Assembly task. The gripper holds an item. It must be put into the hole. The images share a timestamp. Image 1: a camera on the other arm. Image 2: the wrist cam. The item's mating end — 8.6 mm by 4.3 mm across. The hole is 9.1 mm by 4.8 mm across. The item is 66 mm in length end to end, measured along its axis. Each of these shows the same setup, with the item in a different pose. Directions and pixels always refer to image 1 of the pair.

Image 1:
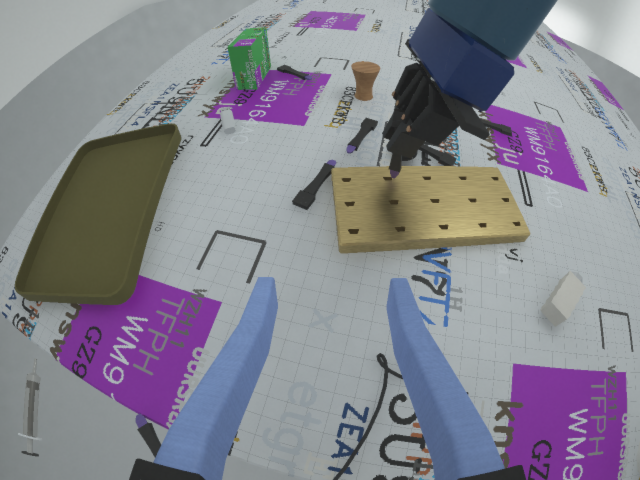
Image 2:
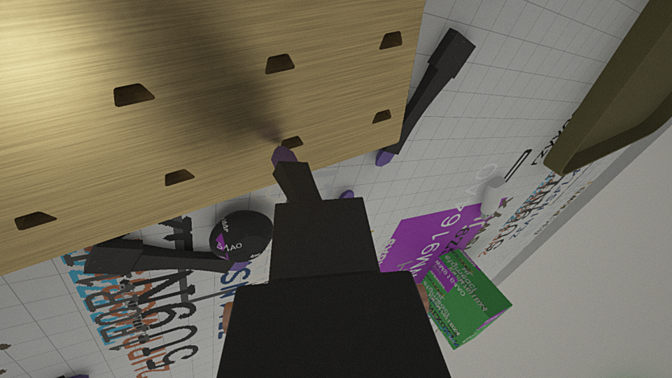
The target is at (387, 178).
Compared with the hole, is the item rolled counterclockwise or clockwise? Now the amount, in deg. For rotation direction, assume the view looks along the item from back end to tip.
clockwise, 26 degrees

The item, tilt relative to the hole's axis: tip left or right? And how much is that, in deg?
right, 2 degrees
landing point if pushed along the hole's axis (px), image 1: (393, 179)

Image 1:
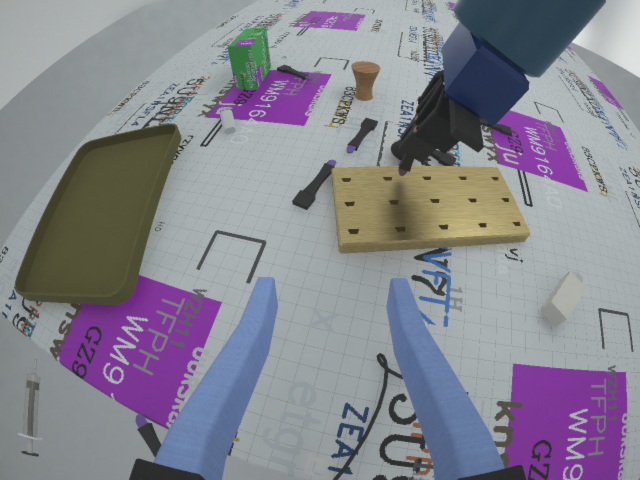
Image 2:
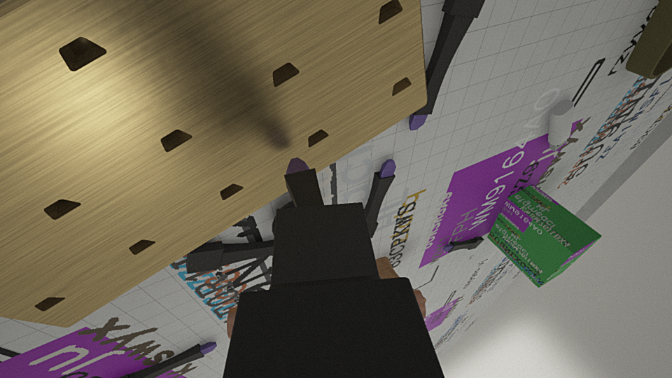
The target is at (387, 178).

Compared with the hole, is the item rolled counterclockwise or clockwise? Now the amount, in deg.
clockwise, 18 degrees

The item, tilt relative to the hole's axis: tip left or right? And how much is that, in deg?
left, 9 degrees

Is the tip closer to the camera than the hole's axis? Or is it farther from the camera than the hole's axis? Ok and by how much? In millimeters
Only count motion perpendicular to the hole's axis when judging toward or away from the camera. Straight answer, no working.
farther, 3.6 mm
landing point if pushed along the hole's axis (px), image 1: (400, 178)

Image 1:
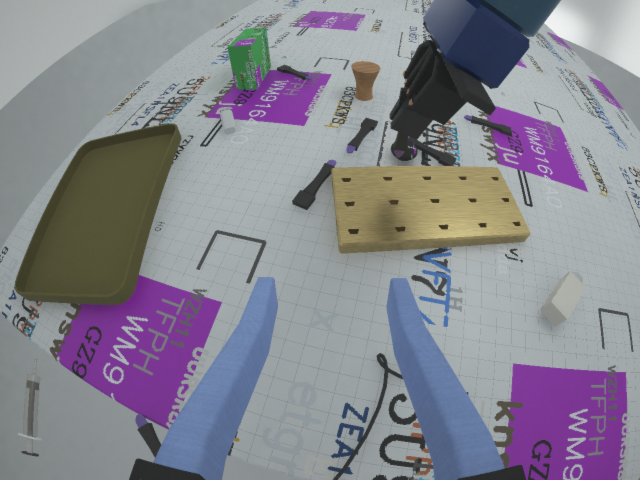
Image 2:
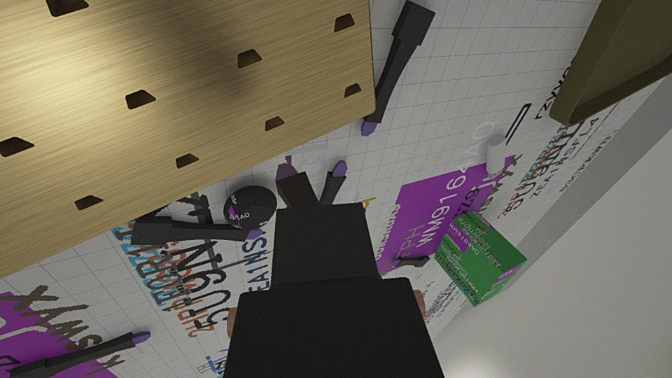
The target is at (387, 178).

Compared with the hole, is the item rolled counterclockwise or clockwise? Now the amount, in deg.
clockwise, 9 degrees

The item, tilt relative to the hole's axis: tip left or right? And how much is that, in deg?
0 degrees

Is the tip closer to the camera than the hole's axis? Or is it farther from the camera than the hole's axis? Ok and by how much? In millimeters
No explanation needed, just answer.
farther, 1.8 mm
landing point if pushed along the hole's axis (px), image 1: (393, 178)

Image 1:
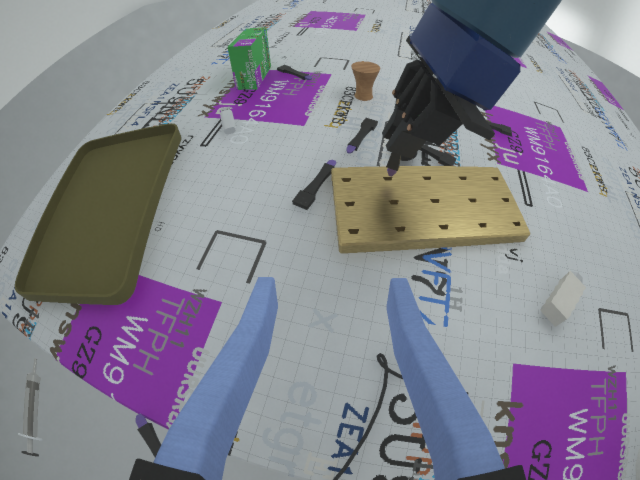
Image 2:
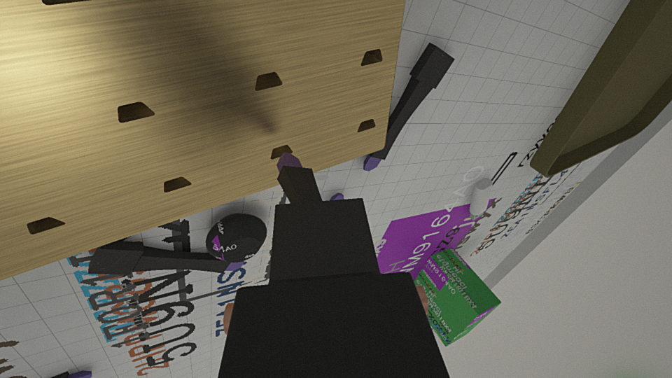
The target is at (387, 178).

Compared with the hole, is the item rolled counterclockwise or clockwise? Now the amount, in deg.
clockwise, 27 degrees

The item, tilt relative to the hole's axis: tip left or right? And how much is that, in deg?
left, 3 degrees

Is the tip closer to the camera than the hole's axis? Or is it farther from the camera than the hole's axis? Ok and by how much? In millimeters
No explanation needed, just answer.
closer, 4.1 mm
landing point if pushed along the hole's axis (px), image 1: (388, 182)

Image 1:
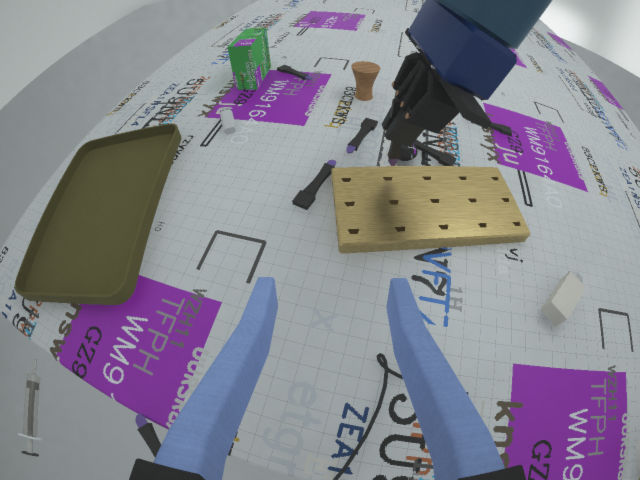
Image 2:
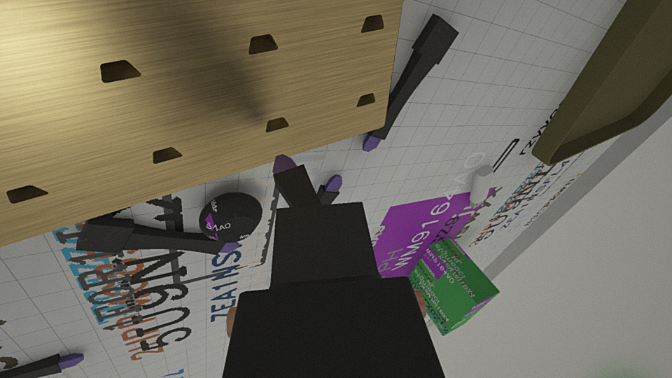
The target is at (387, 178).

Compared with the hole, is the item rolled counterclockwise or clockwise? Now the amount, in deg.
counterclockwise, 1 degree

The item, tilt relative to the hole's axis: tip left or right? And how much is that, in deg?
right, 1 degree

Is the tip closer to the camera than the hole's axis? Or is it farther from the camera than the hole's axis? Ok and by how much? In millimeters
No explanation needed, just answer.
farther, 6.1 mm
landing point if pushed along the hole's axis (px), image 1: (390, 174)

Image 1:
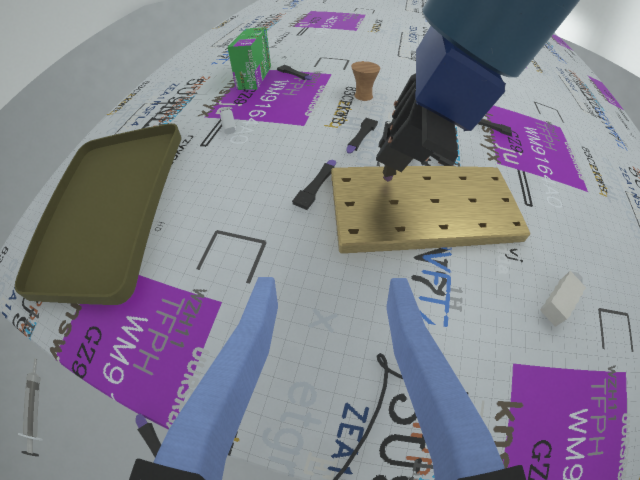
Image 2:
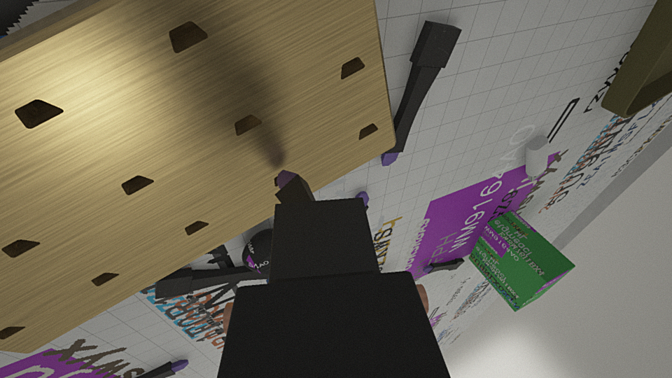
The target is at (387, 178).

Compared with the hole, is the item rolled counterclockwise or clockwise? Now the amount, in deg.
counterclockwise, 13 degrees

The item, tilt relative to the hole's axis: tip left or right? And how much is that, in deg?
right, 2 degrees

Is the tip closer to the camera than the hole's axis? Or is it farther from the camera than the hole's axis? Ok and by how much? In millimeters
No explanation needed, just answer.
closer, 4.8 mm
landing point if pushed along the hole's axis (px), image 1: (388, 182)
